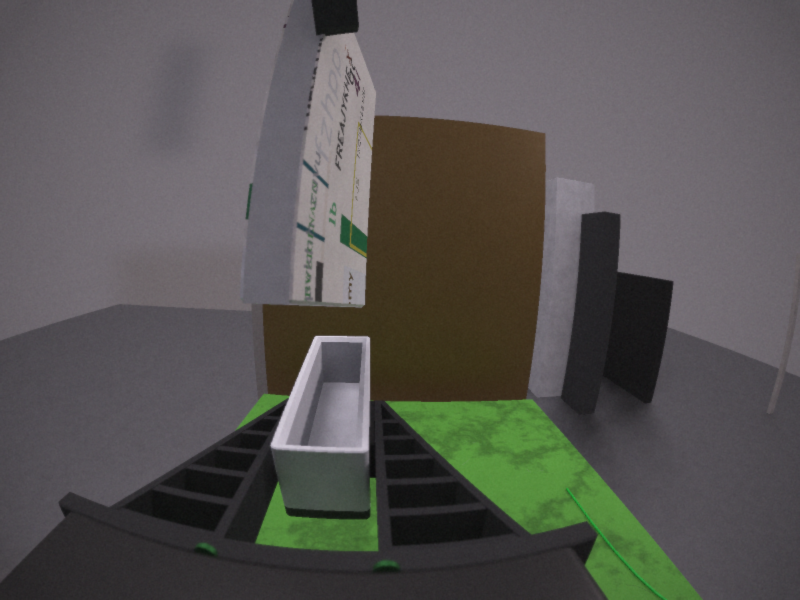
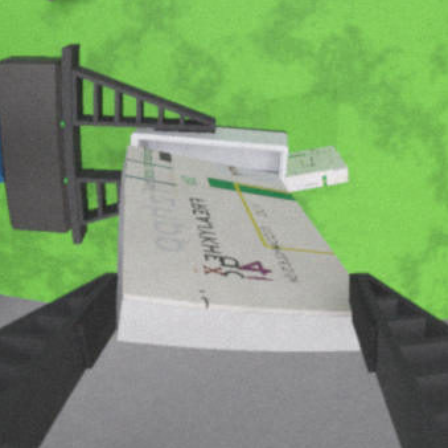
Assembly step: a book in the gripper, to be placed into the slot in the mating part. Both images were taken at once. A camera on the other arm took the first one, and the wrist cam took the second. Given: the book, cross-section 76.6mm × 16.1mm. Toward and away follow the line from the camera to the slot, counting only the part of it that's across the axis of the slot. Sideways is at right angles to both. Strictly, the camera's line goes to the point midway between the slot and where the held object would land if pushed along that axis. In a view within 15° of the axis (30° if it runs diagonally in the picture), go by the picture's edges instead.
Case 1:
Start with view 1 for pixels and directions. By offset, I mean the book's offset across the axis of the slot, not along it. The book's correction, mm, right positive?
5 mm
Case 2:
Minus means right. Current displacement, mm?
5 mm
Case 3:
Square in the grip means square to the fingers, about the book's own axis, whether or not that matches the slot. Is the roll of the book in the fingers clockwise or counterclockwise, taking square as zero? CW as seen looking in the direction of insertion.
Clockwise
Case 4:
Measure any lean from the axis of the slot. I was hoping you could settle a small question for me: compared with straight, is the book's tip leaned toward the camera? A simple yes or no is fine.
Yes
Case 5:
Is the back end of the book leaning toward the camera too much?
No
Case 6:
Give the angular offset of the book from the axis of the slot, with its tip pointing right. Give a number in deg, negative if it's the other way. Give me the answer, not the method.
-3
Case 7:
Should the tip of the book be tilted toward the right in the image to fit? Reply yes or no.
yes
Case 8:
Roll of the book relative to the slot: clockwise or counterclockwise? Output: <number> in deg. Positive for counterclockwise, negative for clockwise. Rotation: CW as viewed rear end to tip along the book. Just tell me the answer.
-13
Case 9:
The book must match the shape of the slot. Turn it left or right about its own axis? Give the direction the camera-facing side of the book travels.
Right
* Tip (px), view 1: [317, 305]
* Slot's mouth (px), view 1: [333, 377]
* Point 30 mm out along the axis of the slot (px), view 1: [330, 301]
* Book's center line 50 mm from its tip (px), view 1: [326, 173]
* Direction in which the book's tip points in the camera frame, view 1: [-0.03, 1.00, -0.03]
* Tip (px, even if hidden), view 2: [200, 174]
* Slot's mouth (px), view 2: [206, 163]
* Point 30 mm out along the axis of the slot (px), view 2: [197, 184]
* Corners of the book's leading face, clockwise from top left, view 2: [128, 145], [274, 174], [267, 199], [123, 173]
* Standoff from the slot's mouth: 28 mm
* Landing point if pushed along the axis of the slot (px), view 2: [209, 155]
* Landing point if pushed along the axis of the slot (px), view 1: [321, 375]
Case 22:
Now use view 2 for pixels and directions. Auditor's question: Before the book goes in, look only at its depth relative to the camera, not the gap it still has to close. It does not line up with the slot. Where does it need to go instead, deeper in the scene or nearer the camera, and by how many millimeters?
Deeper in the scene, 5 mm
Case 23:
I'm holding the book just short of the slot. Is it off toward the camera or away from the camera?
It's off toward the camera.
